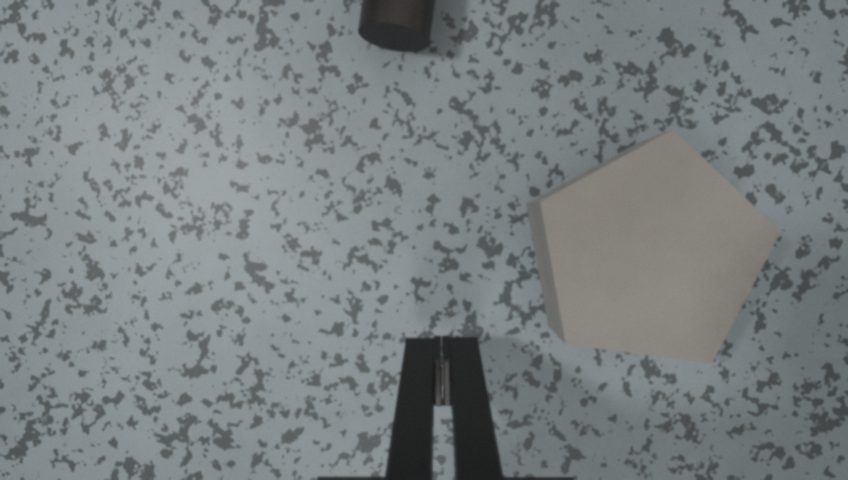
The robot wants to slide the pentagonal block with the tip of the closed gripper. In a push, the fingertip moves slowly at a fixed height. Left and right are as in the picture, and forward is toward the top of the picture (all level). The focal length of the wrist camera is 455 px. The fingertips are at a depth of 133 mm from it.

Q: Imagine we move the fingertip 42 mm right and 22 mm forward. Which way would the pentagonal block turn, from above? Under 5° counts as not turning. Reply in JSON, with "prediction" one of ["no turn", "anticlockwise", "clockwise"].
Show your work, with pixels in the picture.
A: The push goes from (441, 356) to (588, 281).
In the picture, it goes mostly right.
The center of mass is at (637, 252). Projected to the push's height, it's at (644, 253).
The push's line passes through the center of mass.
Pushing right, through the center of mass, slides it with almost no turn.
Answer: {"prediction": "no turn"}

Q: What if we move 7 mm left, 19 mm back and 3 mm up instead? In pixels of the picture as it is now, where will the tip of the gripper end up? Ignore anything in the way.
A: (417, 423)

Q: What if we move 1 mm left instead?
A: (438, 356)

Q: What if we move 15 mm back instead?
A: (441, 405)
